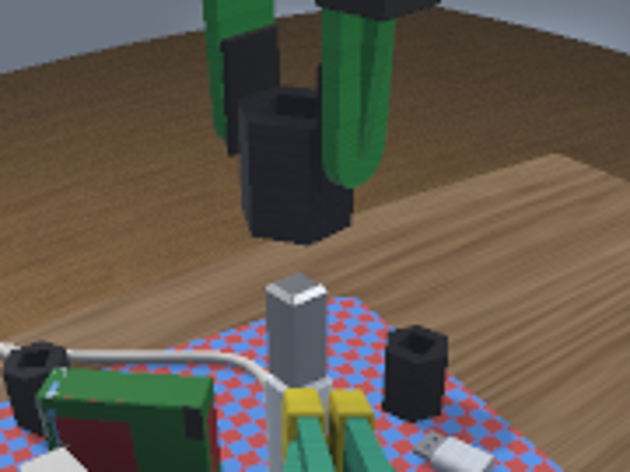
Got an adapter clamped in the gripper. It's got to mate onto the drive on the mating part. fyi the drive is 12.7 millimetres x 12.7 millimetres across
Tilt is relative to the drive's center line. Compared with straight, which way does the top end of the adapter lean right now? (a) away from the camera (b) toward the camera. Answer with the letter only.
b
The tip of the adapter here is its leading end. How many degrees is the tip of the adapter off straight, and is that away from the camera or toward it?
6°, away from the camera
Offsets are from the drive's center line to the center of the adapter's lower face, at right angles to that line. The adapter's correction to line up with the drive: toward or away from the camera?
Toward
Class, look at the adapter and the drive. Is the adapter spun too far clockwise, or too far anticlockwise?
anticlockwise
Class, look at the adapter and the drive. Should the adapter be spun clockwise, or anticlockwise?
clockwise
